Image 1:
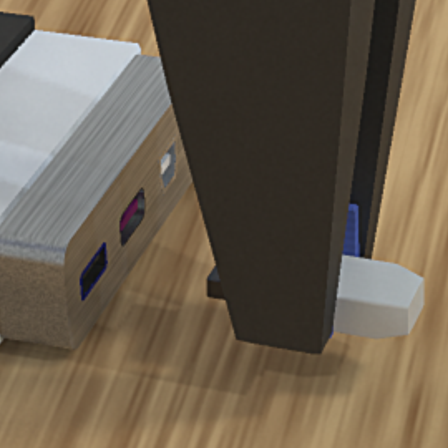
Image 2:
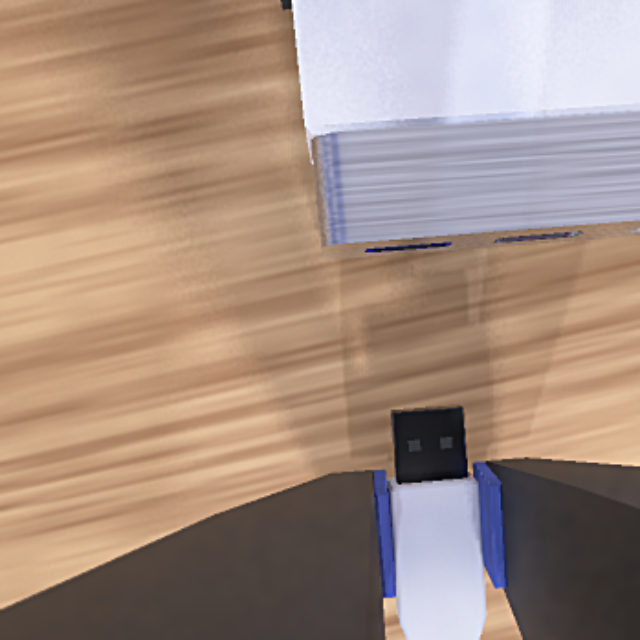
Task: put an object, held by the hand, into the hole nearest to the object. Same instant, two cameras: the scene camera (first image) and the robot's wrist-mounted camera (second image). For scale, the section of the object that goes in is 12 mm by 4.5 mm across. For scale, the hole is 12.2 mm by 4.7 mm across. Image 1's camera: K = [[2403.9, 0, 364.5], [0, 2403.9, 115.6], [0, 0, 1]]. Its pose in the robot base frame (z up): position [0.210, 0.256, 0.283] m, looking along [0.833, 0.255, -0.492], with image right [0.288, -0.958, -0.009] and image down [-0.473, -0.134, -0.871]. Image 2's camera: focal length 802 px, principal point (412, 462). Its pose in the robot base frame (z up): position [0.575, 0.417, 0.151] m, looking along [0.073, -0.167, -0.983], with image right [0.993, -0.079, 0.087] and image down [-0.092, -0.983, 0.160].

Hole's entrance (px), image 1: (93, 271)
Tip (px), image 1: (216, 272)
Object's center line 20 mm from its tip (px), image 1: (311, 288)
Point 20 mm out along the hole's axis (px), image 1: (186, 285)
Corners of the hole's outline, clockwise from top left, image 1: (104, 245), (105, 265), (83, 297), (81, 277)
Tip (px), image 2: (426, 408)
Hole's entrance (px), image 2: (408, 247)
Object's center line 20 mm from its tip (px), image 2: (434, 524)
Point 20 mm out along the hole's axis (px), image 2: (418, 368)
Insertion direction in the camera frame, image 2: [-0.09, -0.98, -0.17]
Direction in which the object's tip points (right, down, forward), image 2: [-0.07, -0.98, -0.17]
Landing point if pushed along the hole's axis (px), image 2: (412, 244)
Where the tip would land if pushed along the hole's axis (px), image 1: (93, 253)
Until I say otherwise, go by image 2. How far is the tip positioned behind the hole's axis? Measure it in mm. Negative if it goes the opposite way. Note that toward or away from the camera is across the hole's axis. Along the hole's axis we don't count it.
-4.0
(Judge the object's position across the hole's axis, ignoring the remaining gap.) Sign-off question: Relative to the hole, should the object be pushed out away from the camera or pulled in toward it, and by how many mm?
Out away from the camera, 4.0 mm
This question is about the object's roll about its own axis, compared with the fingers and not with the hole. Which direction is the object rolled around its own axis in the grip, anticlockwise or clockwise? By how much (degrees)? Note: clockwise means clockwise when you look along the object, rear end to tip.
2° clockwise
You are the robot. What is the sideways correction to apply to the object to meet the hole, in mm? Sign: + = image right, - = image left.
-0.8 mm
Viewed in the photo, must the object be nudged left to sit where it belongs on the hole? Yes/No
Yes
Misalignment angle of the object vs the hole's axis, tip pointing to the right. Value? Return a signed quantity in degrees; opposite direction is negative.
1
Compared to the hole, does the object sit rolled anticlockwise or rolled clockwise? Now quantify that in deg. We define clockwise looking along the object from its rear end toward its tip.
0°
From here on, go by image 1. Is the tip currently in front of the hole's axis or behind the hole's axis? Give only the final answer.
In front
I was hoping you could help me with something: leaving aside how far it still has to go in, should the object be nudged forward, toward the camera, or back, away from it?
back
